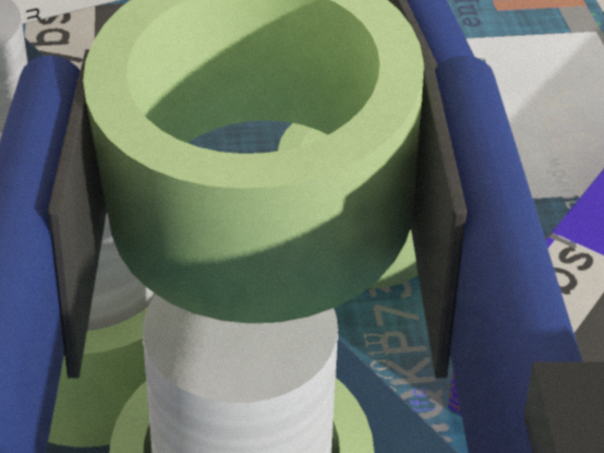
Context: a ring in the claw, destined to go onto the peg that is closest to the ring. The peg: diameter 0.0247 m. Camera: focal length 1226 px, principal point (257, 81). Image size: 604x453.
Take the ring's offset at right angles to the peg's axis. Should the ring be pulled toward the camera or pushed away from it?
pulled

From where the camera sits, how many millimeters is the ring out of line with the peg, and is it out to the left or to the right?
3 mm, to the right

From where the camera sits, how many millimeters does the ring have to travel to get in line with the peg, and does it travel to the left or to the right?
3 mm, to the left

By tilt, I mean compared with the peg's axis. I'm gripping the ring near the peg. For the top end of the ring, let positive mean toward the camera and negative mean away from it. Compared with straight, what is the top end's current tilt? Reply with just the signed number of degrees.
7

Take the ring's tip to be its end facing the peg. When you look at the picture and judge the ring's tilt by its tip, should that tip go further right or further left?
The tip should go further left.
